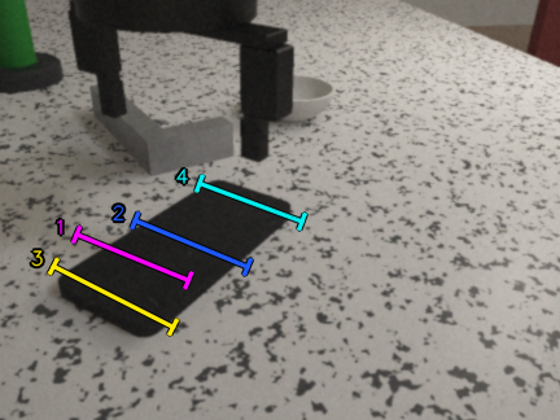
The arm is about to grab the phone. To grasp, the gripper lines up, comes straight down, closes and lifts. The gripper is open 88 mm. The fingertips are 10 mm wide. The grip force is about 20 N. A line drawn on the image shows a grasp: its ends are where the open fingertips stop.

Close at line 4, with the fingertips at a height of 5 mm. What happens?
It's held firmly, and lifts cleanly.
